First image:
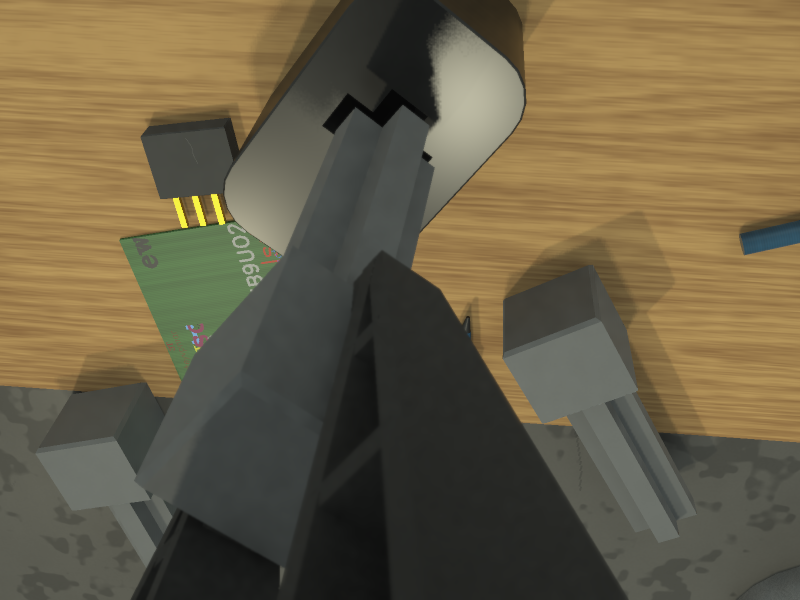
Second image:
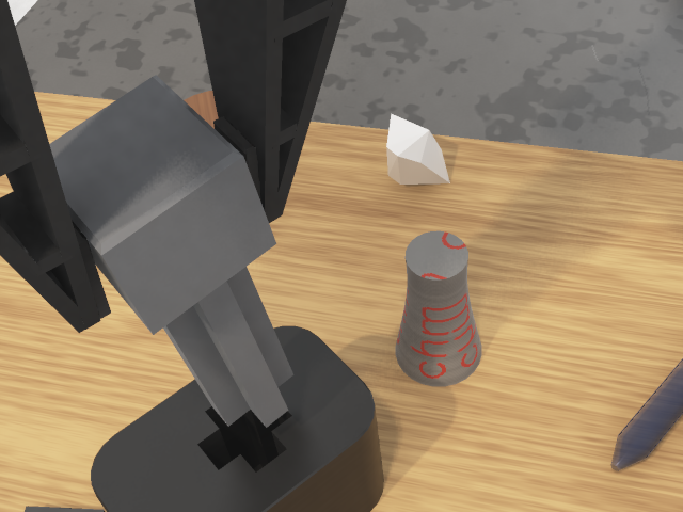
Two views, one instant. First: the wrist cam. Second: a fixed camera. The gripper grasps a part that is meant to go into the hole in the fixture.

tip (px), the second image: (253, 391)
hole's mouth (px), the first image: (377, 141)
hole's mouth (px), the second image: (245, 429)

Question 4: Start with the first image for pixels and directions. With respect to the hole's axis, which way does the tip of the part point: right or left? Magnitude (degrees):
right, 2°

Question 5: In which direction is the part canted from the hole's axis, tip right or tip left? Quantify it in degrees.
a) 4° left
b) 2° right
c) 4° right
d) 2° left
b

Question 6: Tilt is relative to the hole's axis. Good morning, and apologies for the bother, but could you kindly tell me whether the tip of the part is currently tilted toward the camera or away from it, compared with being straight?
Toward

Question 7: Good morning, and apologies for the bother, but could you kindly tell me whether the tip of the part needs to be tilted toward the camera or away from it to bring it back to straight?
Away

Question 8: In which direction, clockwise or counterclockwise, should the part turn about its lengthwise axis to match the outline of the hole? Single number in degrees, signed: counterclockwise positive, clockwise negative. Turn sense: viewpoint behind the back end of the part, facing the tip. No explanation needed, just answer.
1

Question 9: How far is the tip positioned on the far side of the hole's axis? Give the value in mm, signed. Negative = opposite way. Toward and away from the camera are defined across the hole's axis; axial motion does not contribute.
-4.5

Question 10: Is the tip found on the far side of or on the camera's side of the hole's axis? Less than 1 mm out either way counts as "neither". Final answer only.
camera's side

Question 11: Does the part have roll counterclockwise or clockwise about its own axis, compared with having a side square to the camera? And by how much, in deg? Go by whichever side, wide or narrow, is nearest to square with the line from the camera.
clockwise, 21°
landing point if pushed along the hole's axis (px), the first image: (392, 123)
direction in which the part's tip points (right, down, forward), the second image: [0.16, 0.57, 0.81]
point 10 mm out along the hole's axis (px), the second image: (237, 408)

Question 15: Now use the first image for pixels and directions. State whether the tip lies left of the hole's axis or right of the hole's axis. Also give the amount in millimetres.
right, 1.8 mm
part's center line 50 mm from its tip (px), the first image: (329, 323)
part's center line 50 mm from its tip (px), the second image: (187, 266)
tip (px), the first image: (385, 149)
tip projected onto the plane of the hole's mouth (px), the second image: (261, 417)
